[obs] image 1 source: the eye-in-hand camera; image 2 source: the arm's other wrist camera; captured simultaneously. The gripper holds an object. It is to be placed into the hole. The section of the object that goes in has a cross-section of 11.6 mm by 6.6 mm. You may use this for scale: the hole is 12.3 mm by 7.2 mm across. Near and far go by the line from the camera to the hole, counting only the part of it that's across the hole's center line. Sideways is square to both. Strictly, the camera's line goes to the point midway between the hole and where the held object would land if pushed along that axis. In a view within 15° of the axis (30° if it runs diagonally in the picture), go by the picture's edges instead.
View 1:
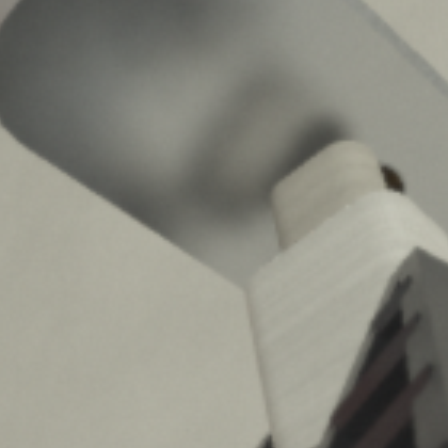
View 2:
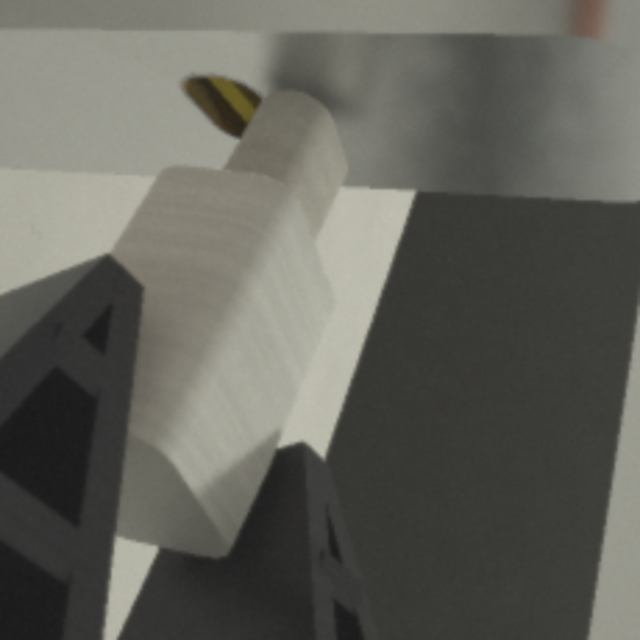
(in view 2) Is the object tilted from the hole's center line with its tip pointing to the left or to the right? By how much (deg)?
Right, 10°

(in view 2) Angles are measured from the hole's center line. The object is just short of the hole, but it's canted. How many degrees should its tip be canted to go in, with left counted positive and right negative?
+10°

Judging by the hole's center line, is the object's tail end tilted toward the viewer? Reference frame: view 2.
Yes

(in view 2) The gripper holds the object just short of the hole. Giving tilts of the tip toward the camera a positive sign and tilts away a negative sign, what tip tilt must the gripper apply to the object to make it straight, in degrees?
+14°

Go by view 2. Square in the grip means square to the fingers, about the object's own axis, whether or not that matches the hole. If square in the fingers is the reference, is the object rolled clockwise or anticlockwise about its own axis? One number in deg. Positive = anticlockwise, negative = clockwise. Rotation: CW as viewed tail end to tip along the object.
-21

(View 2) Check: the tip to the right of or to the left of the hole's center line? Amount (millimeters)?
Right, 6.4 mm

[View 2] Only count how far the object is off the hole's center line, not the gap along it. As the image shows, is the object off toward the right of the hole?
Yes

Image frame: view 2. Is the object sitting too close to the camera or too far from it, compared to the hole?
Too close

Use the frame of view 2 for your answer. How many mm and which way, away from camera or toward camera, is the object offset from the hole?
2.7 mm toward the camera.
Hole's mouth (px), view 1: (354, 216)
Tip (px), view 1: (323, 182)
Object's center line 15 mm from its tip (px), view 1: (352, 289)
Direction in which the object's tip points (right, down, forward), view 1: [-0.20, -0.74, 0.64]
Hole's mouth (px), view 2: (237, 111)
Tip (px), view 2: (306, 136)
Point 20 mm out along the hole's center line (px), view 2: (170, 325)
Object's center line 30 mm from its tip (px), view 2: (149, 442)
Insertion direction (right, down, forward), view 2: [0.16, -0.87, 0.46]
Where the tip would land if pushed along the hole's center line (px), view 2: (311, 119)
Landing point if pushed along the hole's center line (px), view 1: (316, 174)

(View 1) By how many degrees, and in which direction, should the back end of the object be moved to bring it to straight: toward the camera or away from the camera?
4°, toward the camera

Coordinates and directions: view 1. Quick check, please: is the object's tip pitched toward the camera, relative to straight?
Yes
